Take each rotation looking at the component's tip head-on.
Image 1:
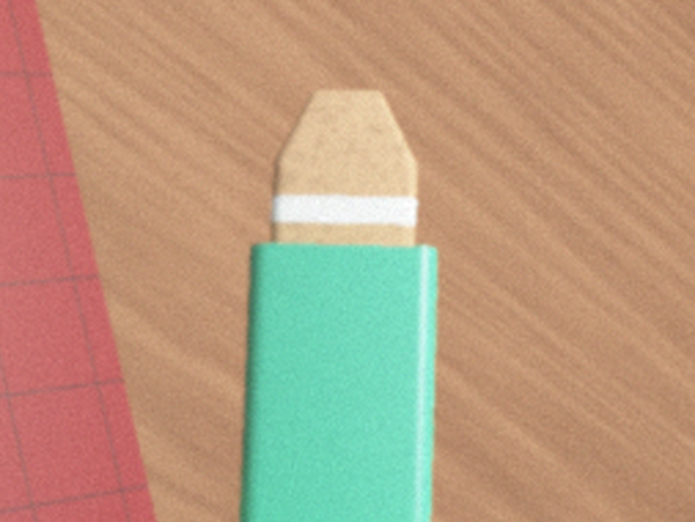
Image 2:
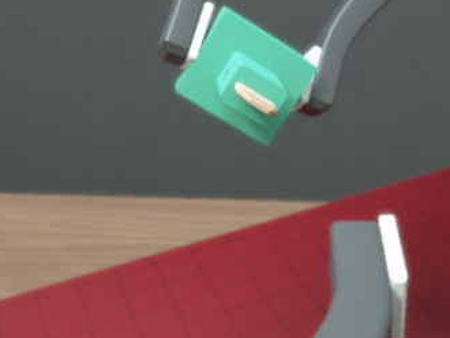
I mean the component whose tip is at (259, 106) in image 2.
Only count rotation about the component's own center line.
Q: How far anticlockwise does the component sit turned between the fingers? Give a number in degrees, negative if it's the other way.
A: -10
